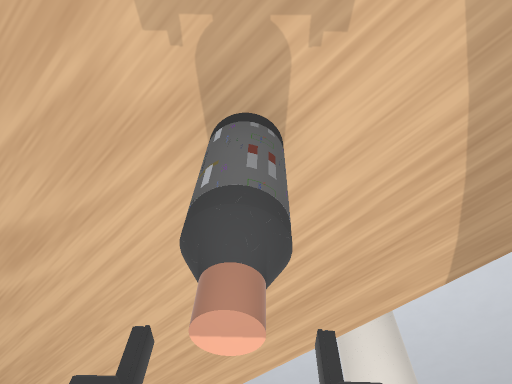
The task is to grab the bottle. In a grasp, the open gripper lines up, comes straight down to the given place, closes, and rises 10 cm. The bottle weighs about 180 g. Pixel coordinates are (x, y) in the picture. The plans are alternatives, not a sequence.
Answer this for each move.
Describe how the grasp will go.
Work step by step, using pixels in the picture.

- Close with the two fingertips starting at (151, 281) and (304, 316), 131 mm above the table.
Way in: clear.
The fingers overlap it by 15 mm from their tips.
Width at the pads: 27 mm
Once gripped, the pads press on it head-on.
Weight: about 180 g
Center of mass: (241, 198), 1 mm horizontally from the middle of where it's gripped
The pads can hold that.
Answer: It's held firmly, and lifts cleanly.

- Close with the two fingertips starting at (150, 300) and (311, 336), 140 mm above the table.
Way in: clear.
The fingers overlap it by 6 mm from their tips.
Width at the pads: 27 mm
Once gripped, the pads press on it head-on.
Weight: about 180 g
Center of mass: (241, 198), 1 mm horizontally from the middle of where it's gripped
The pads can hold that.
Answer: It's held firmly, and lifts cleanly.

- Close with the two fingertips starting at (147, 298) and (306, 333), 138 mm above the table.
Way in: clear.
The fingers overlap it by 8 mm from their tips.
Width at the pads: 27 mm
Once gripped, the pads press on it head-on.
Weight: about 180 g
Center of mass: (241, 198), 1 mm horizontally from the middle of where it's gripped
The pads can hold that.
Answer: It's held firmly, and lifts cleanly.

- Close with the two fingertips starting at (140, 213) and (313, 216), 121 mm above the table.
Way in: clear.
Between the pads: nothing. They close 15 mm to the side of it.
Answer: The fingers miss it, and close on air.

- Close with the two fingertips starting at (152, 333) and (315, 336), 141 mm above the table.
Way in: clear.
The fingers overlap it by 5 mm from their tips.
Width at the pads: 26 mm
Once gripped, the pads press on it about 15° from head-on.
Weight: about 180 g
Center of mass: (241, 198), 8 mm horizontally from the middle of where it's gripped
The pads can hold that.
Answer: It's held firmly, and lifts cleanly.

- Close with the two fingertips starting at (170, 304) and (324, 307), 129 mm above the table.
Way in: clear.
The fingers overlap it by 17 mm from their tips.
Width at the pads: 27 mm
Once gripped, the pads press on it about 5° from head-on.
Weight: about 180 g
Center of mass: (241, 198), 6 mm horizontally from the middle of where it's gripped
The pads can hold that.
Answer: It's held firmly, and lifts cleanly.
